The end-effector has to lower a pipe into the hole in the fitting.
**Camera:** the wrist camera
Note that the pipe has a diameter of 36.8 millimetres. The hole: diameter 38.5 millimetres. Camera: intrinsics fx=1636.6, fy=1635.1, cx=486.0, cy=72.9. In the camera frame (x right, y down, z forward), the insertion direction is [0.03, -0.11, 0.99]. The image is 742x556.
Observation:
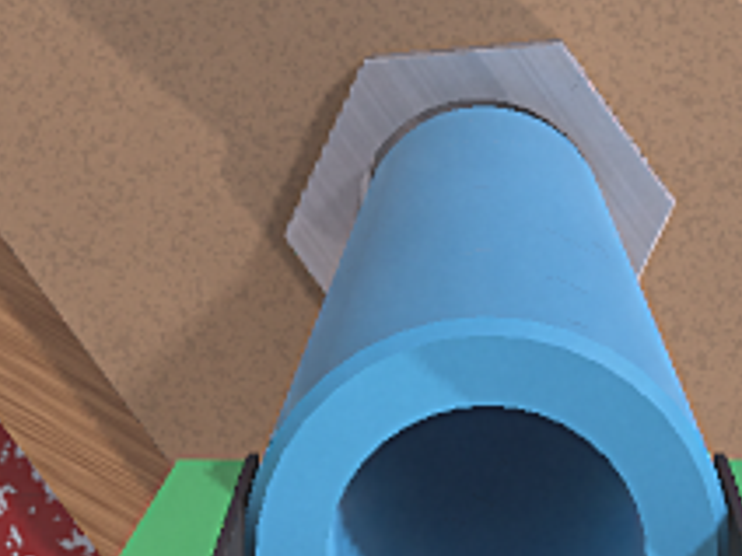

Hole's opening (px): (478, 220)
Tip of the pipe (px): (483, 226)
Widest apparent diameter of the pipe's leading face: 242 px
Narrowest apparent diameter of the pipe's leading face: 236 px
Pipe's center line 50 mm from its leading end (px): (484, 308)
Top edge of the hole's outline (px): (478, 98)
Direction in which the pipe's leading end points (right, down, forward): [0.00, -0.10, 0.99]
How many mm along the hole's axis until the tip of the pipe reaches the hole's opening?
Hard to tell when looking along the axis: probably 0 to 15 mm. A side view would settle it.
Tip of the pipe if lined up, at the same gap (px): (476, 231)
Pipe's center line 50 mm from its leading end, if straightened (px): (471, 310)
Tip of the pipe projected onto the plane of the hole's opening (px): (485, 216)
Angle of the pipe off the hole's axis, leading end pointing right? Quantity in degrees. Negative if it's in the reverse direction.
-1.8
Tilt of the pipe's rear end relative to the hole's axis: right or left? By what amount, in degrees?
Right, 1.8 degrees
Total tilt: 1.8 degrees
